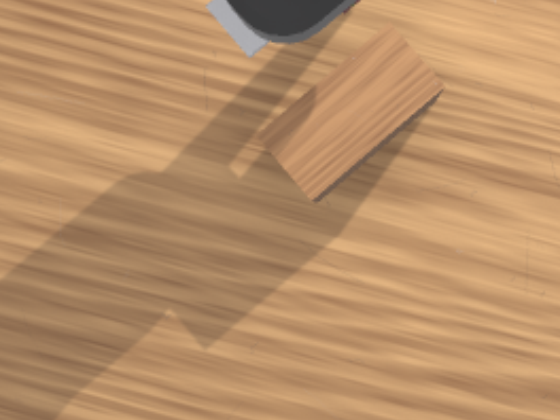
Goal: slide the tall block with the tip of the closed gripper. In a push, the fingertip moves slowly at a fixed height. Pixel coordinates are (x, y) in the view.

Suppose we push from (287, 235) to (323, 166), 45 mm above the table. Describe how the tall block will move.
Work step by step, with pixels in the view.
In the view, it goes mostly up.
The center of mass is at (351, 117).
The push's line passes through the center of mass.
Pushing up, through the center of mass, slides it with almost no turn.
Answer: It slides along with almost no turn.
